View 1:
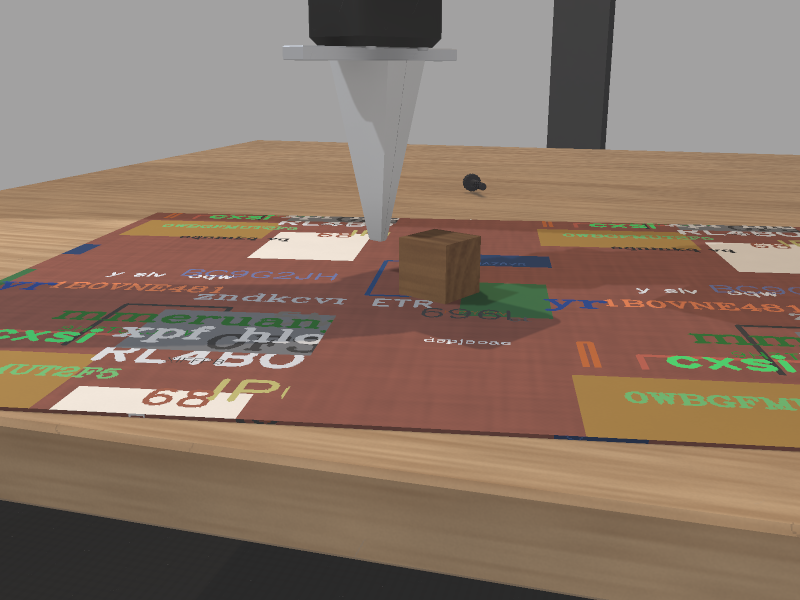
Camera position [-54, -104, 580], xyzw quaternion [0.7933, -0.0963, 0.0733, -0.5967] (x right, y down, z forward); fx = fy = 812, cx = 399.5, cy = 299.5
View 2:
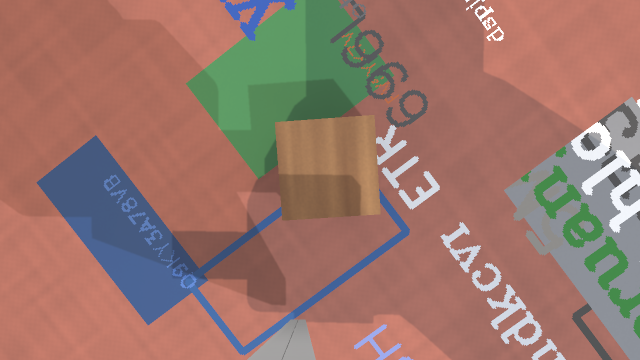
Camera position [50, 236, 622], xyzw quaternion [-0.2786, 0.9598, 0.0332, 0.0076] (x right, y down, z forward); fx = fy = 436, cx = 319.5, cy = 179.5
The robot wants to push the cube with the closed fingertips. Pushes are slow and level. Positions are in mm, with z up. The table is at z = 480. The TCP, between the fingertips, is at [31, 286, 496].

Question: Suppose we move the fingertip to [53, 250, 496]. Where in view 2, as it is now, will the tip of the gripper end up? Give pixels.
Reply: [298, 191]

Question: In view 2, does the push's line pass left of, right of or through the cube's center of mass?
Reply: Left of it

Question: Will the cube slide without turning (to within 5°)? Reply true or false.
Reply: false

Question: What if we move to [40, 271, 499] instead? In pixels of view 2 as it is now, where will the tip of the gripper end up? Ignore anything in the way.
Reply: [298, 277]

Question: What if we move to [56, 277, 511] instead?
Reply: [232, 276]

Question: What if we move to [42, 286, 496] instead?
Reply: [266, 312]
